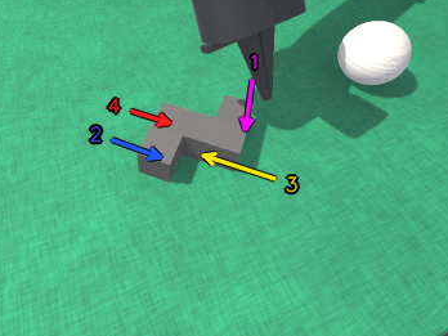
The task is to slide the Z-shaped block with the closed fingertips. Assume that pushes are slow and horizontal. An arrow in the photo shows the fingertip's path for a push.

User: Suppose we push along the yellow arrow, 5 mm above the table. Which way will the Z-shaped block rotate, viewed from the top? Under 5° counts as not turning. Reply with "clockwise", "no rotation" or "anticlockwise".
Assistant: clockwise
